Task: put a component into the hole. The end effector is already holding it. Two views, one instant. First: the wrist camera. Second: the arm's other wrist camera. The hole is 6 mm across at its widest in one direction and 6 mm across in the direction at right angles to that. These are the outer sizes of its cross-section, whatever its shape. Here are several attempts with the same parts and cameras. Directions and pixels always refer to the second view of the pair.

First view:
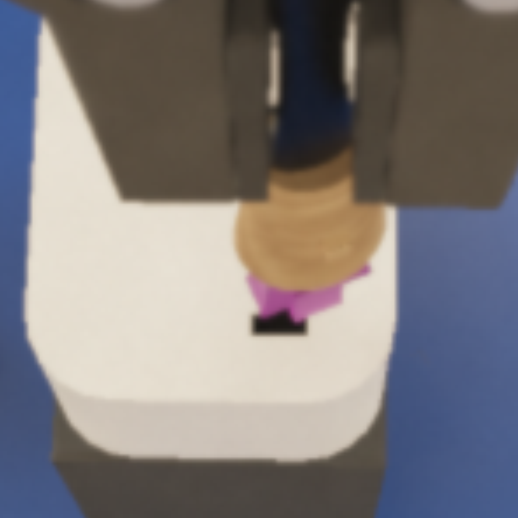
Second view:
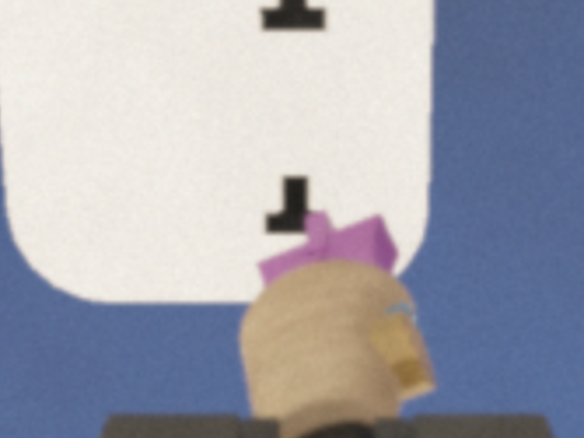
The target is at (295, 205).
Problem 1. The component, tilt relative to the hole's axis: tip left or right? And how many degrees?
0°
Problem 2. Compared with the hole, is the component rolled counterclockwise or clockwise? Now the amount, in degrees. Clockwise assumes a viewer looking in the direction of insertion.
24° counterclockwise
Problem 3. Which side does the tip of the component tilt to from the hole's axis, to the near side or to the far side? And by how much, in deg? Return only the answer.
1° to the far side

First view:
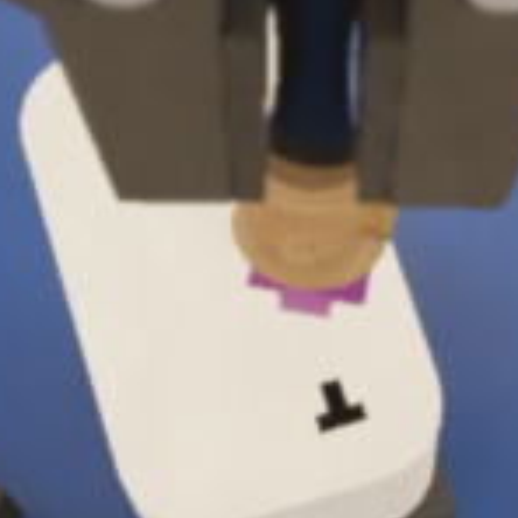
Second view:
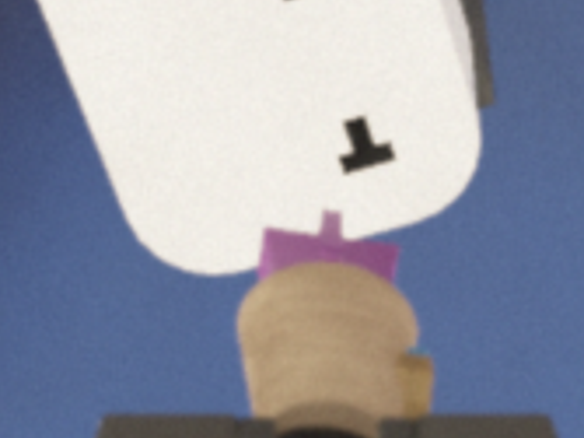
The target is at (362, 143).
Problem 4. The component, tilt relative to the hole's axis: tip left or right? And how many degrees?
2° left
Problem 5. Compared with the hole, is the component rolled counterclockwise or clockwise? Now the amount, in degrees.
27° clockwise
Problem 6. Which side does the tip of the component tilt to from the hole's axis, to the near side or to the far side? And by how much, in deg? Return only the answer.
0°

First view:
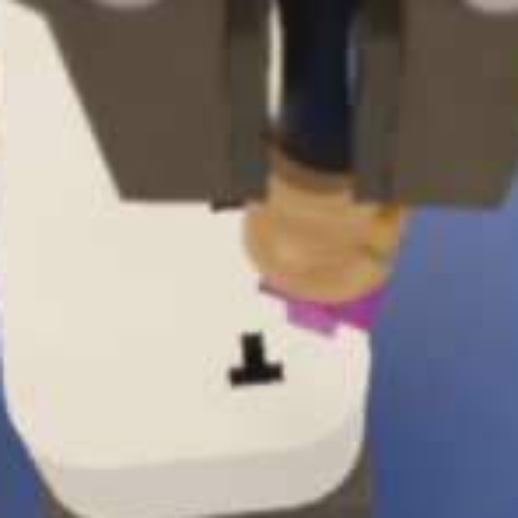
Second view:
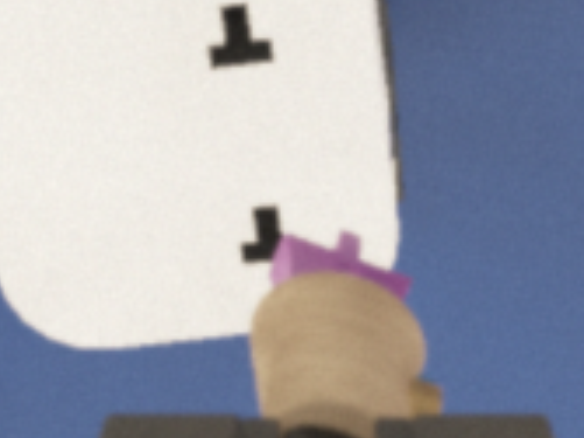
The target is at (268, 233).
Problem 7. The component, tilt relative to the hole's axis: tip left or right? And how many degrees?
1° right
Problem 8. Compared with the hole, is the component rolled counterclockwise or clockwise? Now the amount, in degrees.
29° clockwise
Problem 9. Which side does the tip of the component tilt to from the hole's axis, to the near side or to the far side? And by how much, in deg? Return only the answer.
2° to the far side

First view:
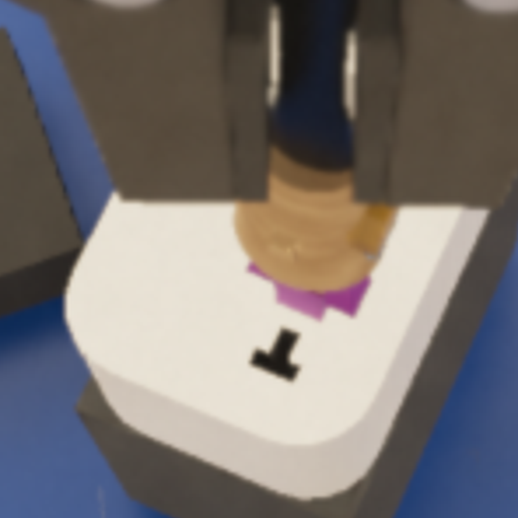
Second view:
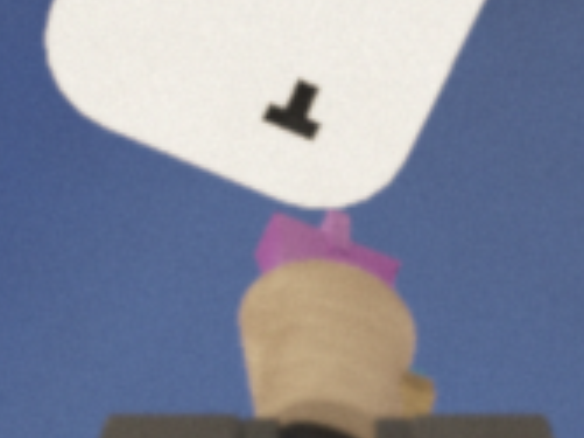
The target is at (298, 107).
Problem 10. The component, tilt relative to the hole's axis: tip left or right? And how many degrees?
3° left
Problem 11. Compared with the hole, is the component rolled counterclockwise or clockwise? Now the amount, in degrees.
0°

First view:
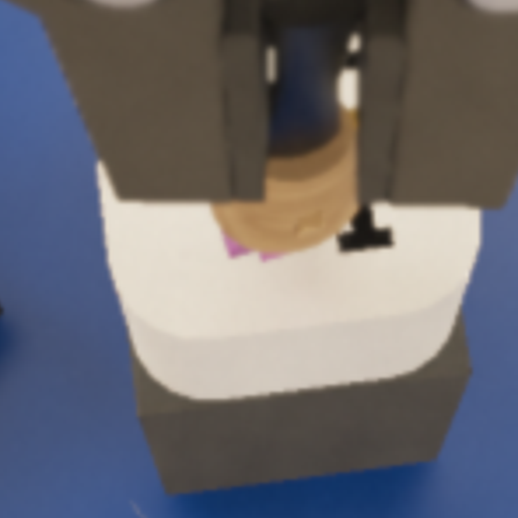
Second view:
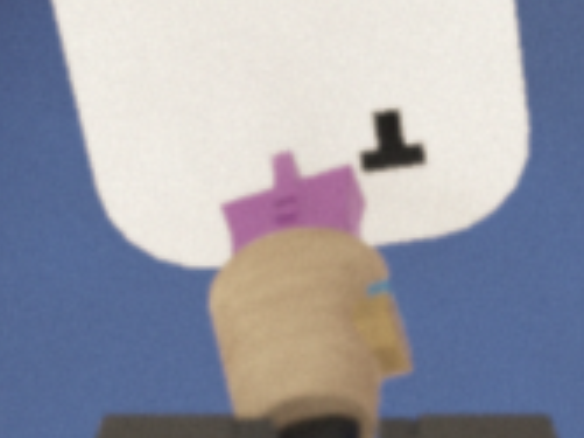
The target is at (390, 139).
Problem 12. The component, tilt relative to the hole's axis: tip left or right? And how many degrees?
3° left
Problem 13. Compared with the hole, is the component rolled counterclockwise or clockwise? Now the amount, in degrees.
10° counterclockwise
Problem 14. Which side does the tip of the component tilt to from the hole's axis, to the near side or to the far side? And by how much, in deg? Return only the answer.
6° to the near side
